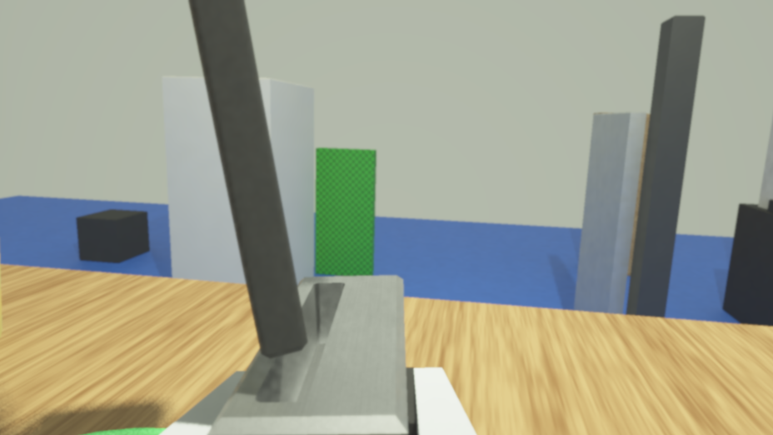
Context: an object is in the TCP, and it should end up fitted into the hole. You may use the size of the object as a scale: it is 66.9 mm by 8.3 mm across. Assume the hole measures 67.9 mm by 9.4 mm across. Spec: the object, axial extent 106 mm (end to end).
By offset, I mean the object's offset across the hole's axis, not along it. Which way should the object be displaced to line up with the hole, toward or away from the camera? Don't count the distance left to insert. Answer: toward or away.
toward

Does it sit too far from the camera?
Yes.

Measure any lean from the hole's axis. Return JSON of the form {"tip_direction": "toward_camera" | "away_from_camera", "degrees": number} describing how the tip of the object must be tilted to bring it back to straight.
{"tip_direction": "away_from_camera", "degrees": 3}

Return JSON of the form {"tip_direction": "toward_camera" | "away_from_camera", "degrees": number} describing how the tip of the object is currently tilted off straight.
{"tip_direction": "toward_camera", "degrees": 3}

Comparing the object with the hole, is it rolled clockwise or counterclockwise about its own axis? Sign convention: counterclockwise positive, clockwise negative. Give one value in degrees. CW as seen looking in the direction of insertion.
19

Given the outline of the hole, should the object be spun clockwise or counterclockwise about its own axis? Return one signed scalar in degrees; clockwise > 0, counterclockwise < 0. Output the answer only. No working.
19

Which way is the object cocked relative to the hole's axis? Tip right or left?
Right

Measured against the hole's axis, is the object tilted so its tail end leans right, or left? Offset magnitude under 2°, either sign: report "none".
Left

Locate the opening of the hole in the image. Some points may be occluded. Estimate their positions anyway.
[311, 326]

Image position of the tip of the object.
[269, 306]

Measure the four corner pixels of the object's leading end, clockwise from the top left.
[249, 279], [269, 274], [302, 350], [269, 359]

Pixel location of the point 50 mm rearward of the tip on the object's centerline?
[226, 89]

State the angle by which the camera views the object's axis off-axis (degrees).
74°

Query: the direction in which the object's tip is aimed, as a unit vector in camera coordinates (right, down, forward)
[0.15, 0.97, 0.17]

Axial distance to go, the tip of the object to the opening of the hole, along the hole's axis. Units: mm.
5.1 mm

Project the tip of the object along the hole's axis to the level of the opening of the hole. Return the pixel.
[270, 326]
